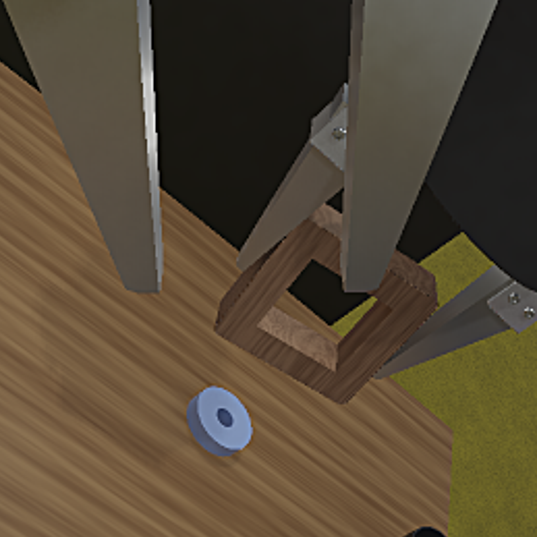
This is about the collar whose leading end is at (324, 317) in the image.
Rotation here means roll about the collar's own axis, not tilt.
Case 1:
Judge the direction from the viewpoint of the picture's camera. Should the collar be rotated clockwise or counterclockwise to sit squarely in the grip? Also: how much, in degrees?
9° clockwise
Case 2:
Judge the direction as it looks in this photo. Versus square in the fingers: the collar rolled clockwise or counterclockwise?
Counterclockwise
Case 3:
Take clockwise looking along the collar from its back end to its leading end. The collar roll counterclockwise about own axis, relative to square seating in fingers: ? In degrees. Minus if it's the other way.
-9
